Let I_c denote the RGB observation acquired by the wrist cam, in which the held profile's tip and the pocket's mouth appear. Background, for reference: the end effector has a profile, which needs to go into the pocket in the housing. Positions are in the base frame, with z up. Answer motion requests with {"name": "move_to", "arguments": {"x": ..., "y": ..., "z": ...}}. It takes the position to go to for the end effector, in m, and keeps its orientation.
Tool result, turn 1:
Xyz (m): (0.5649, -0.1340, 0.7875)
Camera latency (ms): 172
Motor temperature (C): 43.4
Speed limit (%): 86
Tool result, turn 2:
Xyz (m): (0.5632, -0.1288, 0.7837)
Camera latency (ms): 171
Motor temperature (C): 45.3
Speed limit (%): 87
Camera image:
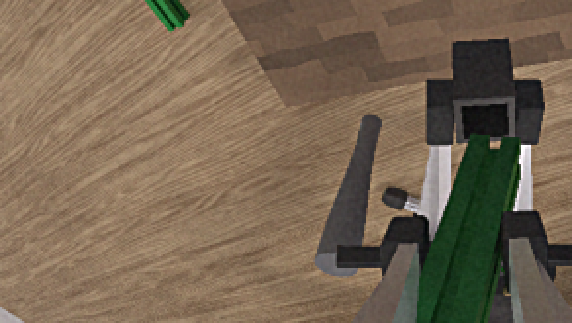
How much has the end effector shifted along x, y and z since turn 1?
(-0.0017, 0.0052, -0.0038)
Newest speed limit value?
87%
